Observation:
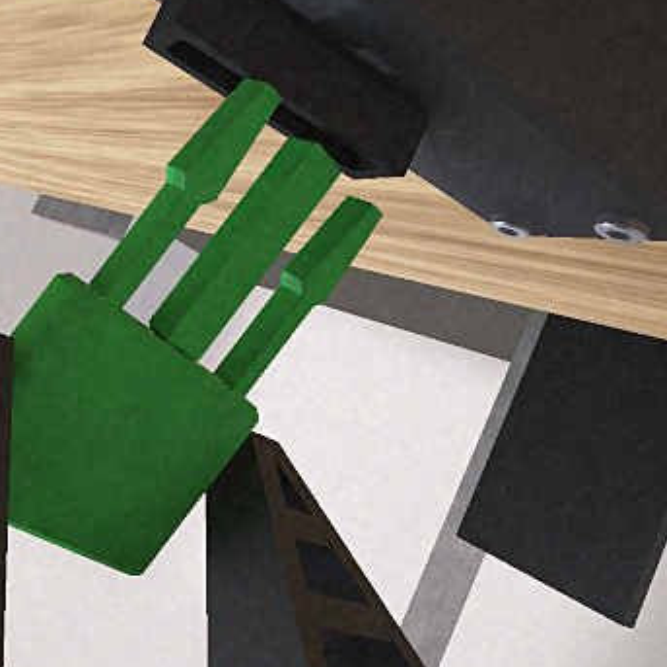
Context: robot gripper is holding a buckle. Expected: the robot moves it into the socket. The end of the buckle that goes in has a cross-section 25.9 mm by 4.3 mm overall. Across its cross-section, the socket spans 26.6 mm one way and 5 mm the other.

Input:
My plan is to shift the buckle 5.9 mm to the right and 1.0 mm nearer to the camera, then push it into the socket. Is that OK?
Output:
No. That move goes the wrong way. Swing the buckle's rear end 12 deg to the right and 3 deg nearer to the camera, pivoting on its tip. Twist it 14 deg anticlockwise, as seen from its rear end. Move the buckle 5.9 mm to the left and 1.0 mm nearer to the camera. Then push it straight in.
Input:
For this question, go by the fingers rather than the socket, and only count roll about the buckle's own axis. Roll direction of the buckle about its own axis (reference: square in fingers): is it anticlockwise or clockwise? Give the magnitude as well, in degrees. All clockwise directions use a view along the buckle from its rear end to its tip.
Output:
clockwise, 3 deg
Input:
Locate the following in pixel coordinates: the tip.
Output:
(317, 151)
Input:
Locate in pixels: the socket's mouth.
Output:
(274, 110)
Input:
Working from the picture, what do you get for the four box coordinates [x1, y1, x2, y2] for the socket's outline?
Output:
[162, 38, 381, 171]
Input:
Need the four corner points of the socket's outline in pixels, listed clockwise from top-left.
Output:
(162, 49), (182, 38), (381, 169), (351, 171)
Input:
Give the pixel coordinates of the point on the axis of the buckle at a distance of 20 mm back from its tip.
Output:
(203, 301)
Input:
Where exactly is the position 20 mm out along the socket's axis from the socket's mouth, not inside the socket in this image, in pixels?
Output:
(194, 280)
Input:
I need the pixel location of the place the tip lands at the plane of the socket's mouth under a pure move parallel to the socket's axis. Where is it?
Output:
(324, 135)
